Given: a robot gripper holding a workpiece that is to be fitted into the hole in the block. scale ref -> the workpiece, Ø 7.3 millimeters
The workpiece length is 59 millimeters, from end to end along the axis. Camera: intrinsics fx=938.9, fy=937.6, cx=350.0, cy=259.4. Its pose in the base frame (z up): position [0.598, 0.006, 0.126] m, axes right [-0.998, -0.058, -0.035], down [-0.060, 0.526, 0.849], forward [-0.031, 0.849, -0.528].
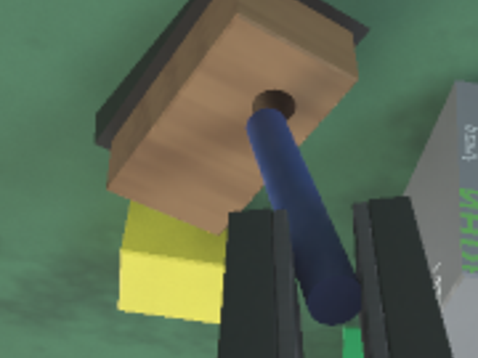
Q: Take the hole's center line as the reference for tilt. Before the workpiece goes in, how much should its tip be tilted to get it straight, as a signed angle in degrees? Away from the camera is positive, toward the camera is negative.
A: -19°

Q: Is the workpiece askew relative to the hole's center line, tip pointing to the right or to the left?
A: Left

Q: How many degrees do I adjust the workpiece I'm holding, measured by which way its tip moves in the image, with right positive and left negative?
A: 7°

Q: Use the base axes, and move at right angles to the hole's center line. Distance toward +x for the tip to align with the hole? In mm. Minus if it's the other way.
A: -1.3

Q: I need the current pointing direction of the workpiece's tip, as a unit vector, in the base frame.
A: [0.22, 0.48, -0.85]

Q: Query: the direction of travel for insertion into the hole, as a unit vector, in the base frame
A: [0.11, 0.17, -0.98]

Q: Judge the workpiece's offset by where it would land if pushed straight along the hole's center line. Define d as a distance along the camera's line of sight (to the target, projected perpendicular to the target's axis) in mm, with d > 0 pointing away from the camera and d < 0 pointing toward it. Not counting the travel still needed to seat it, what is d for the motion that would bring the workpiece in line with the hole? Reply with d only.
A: -3.4

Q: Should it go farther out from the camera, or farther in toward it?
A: Farther in toward the camera, 3.4 mm.

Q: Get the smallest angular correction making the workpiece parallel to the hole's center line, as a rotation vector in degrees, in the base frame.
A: [-19, 7, -1]

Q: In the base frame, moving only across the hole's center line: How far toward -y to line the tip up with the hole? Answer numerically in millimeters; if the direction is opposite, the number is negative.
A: 3.4

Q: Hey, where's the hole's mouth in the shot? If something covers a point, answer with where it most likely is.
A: [273, 107]

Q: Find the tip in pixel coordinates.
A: [266, 127]

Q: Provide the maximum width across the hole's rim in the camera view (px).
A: 44 px

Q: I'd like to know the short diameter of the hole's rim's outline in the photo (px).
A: 34 px

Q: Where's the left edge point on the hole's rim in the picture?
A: [251, 107]

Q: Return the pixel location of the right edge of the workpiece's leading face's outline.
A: [286, 125]

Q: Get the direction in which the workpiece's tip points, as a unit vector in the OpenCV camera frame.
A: [-0.22, -0.48, 0.85]

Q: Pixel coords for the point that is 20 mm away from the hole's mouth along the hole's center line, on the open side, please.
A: [278, 186]

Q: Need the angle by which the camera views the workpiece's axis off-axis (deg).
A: 23°

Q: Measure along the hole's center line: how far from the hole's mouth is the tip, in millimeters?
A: 1.4 mm

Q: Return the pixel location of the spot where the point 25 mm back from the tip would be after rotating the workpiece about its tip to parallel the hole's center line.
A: [271, 230]

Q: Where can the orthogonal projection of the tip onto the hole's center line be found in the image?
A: [274, 112]

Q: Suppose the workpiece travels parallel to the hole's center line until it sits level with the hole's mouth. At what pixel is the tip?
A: [266, 122]

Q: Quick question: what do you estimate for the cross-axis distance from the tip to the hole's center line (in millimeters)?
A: 3.7 mm

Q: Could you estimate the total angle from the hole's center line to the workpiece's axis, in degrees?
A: 21°
